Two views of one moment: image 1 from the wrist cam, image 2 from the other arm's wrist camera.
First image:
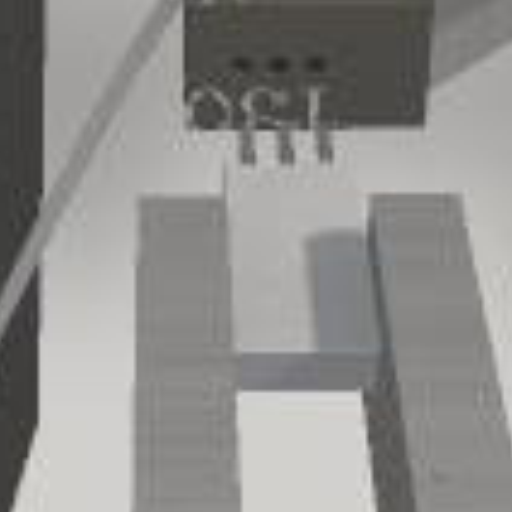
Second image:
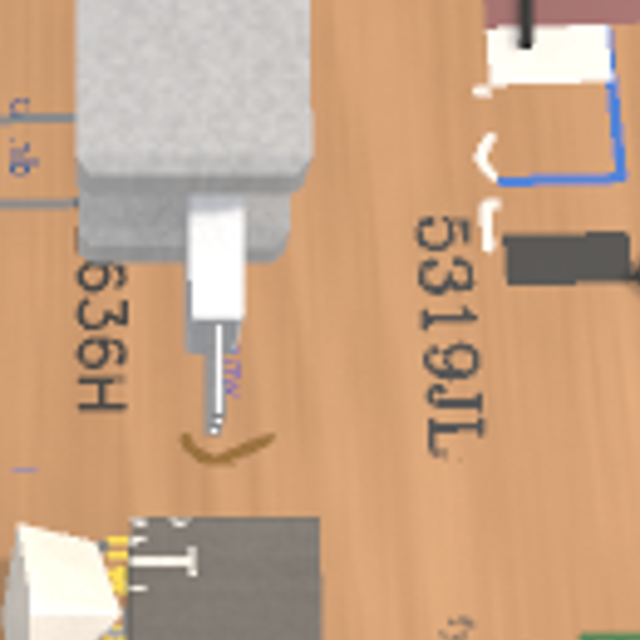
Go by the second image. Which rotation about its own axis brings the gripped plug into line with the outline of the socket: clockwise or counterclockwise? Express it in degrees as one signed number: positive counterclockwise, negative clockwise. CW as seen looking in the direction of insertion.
0.0
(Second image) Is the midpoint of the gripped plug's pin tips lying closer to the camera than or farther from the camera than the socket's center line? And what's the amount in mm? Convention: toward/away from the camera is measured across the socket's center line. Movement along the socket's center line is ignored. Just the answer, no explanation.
0.0 mm
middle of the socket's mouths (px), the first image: (278, 67)
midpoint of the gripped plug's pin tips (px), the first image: (284, 130)
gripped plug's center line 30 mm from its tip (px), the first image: (303, 350)
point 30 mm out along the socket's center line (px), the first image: (296, 265)
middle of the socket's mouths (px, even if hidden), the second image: (216, 546)
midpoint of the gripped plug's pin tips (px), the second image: (214, 425)
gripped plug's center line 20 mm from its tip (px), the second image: (212, 203)
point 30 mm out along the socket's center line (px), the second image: (212, 209)
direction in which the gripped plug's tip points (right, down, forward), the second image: [0.00, 0.98, -0.19]
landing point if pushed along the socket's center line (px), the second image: (216, 546)
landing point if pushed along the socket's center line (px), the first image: (278, 67)
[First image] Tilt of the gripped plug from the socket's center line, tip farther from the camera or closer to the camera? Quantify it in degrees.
0.0°
